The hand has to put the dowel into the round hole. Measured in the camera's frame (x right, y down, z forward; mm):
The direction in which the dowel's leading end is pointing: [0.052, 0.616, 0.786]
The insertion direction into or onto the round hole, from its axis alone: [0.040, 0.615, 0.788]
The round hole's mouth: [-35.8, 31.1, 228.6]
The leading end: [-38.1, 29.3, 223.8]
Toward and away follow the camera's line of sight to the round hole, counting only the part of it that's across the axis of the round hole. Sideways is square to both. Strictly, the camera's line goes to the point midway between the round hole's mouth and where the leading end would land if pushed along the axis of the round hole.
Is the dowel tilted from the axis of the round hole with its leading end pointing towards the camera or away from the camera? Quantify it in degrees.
0°

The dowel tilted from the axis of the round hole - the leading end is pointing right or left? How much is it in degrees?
Right, 1°

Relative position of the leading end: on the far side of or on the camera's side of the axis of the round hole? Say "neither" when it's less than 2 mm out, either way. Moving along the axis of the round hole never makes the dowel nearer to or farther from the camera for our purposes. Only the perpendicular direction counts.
neither

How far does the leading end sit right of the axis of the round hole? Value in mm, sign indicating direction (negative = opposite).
-2
